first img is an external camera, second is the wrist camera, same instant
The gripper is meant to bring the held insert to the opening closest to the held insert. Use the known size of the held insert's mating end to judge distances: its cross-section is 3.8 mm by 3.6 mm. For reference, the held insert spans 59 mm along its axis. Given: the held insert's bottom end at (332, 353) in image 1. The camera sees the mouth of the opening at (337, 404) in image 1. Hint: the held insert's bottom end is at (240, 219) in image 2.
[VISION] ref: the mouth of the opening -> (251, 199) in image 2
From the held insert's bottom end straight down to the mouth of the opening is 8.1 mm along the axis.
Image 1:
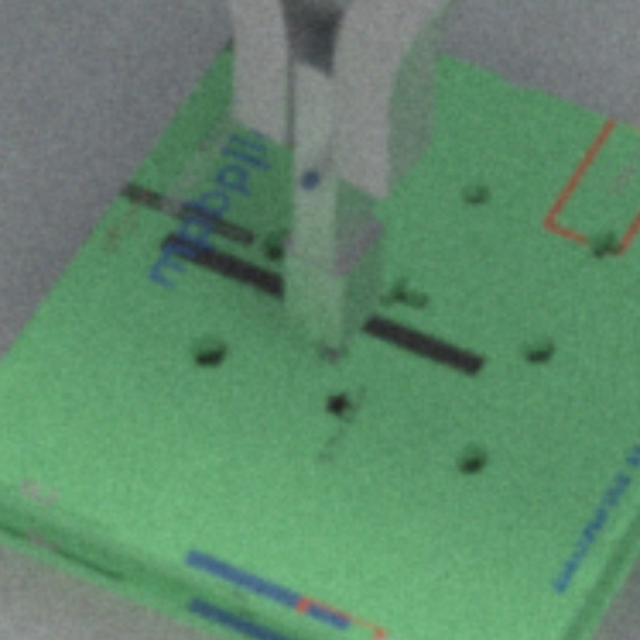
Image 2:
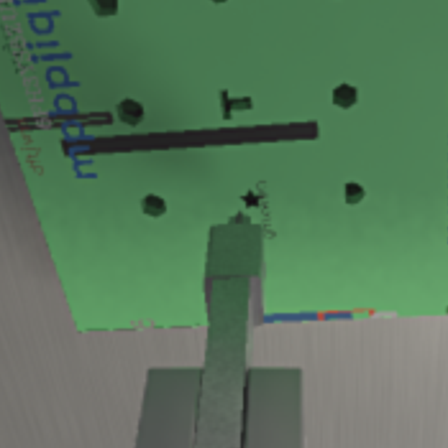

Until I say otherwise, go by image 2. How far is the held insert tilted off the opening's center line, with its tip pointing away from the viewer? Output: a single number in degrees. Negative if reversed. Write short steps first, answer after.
If it were straight, the held insert would be seen about 33° from end-on
It's seen about 32° from end-on
Its rear end leans 33 - 32 = 1° toward the viewer, so its tip points away from the viewer
Final answer: 1
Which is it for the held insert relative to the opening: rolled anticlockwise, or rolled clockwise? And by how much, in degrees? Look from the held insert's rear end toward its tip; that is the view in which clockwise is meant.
Can't tell exactly from this view: somewhere between 27 deg clockwise and 1 deg anticlockwise. A closer look or another angle would help.
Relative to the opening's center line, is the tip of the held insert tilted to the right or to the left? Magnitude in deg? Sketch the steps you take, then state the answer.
Tip at (240, 219)
50 mm back along its center line: (224, 424)
If it were straight, that would be at (201, 426)
The difference has a component of 22.3 px to the right
At about 7.7 px/mm, that's 22.3 / 7.7 = 2.9 mm
Its rear end leans asin(2.9 / 50) = 3° that way, so its tip points to the left
Final answer: left, 3 deg
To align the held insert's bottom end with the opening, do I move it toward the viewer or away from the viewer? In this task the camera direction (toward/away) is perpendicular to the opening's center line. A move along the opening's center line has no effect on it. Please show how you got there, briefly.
Image 2: tip at (240, 219), opening at (251, 199)
Image 1: tip at (332, 353), opening at (337, 404)
Let g be the gap along the axis, d the offset away from image 2's camera, and s the offset to the right in image 2
s ≈ -1.2 mm
In image 2 it looks 3.6 mm out along the axis: 0.52 g + 0.85 d + 0.01 s = 3.6
In image 1 it looks 6.0 mm out along the axis: 0.59 g - 0.53 d - 0.61 s = 6.0
Solving: g = 8.2 mm, d = -0.8 mm
Final answer: away
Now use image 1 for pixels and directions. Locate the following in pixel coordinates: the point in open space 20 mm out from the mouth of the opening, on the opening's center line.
(330, 302)
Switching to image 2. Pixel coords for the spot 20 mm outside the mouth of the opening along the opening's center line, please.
(239, 264)
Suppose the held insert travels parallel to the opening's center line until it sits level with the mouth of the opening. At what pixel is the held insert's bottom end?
(245, 194)
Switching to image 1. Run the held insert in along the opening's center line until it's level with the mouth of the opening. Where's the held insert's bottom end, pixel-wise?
(335, 394)
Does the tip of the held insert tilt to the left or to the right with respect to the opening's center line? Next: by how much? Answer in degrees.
left, 3 deg
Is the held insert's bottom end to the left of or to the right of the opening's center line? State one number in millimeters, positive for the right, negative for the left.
-0.2
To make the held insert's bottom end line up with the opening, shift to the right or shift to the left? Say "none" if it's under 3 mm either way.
none
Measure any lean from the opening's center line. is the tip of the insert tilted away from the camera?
yes
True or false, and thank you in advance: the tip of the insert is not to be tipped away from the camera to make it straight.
True
